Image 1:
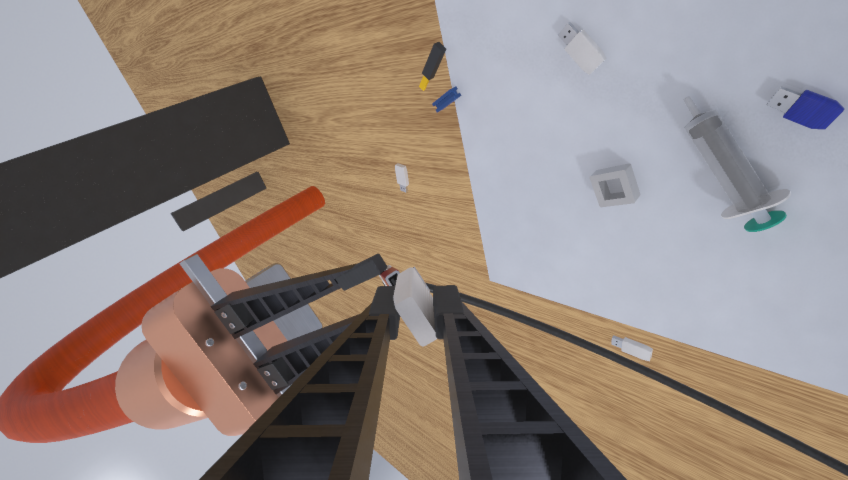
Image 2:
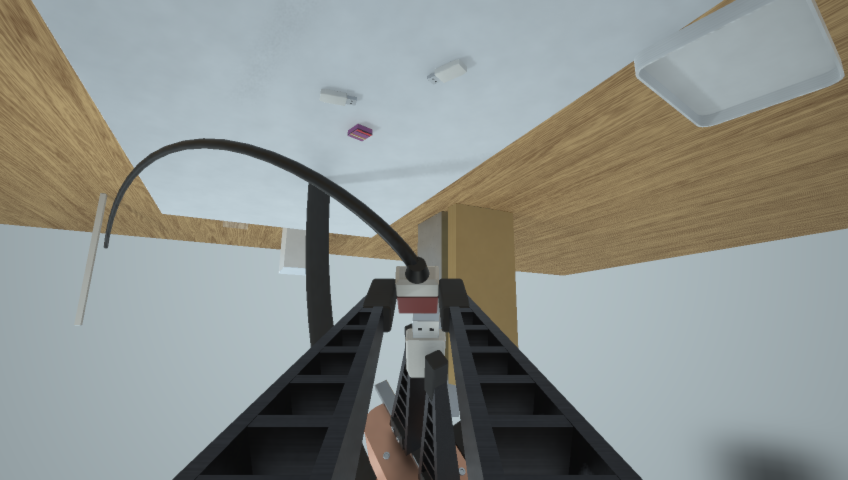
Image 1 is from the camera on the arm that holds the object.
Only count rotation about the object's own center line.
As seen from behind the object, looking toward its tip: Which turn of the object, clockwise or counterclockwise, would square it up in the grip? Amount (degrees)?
31 degrees clockwise
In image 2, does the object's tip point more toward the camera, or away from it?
toward
